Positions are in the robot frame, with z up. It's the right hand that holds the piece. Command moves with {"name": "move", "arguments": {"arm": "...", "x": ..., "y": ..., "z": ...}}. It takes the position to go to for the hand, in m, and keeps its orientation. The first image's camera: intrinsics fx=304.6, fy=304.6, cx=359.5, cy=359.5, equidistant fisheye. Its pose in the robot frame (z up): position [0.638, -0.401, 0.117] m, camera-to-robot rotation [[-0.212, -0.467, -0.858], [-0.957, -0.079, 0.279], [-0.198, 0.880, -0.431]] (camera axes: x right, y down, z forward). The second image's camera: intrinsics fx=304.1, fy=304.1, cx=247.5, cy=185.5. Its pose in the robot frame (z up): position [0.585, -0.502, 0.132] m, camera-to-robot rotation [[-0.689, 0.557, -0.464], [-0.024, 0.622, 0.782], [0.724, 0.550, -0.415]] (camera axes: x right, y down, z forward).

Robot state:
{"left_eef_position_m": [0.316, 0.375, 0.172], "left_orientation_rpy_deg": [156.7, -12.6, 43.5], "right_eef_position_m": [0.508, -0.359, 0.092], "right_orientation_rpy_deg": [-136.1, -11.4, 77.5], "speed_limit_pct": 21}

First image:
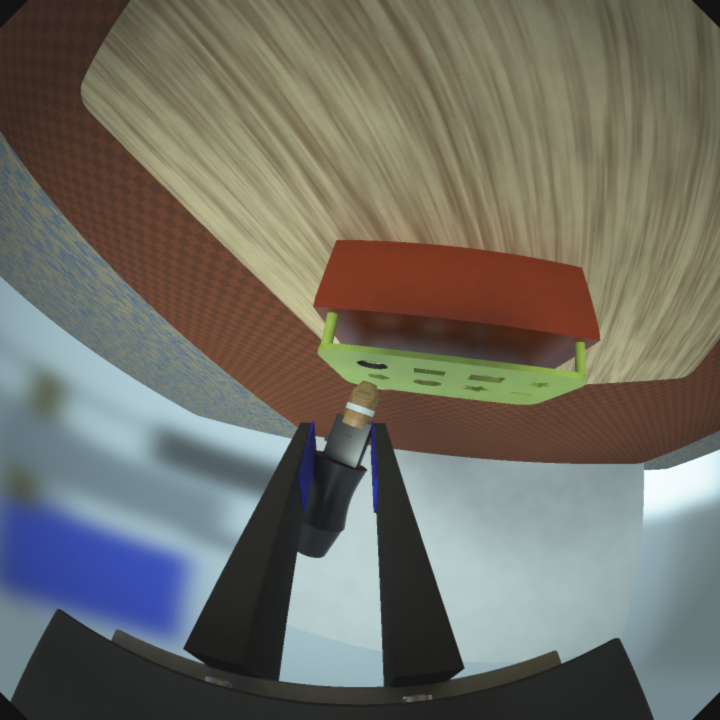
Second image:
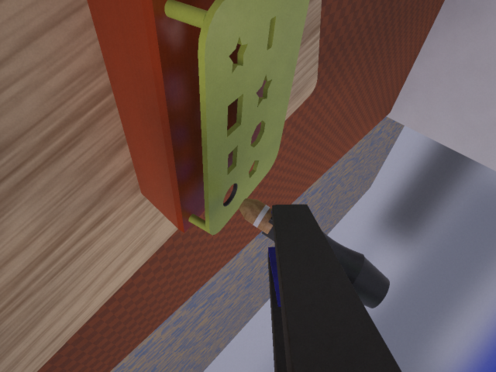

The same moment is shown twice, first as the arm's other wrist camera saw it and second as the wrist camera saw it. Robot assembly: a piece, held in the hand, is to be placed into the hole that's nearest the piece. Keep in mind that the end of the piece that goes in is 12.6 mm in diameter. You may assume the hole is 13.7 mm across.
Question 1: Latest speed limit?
21%
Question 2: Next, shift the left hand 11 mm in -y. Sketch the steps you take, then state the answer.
Now at [0.316, 0.375, 0.172]
Move by [0.000, -0.011, 0.000]
x: 0.316 + 0.000 = 0.316
y: 0.375 - 0.011 = 0.364
z: 0.172 + 0.000 = 0.172
Answer: {"name": "move", "arguments": {"arm": "left", "x": 0.316, "y": 0.364, "z": 0.172}}
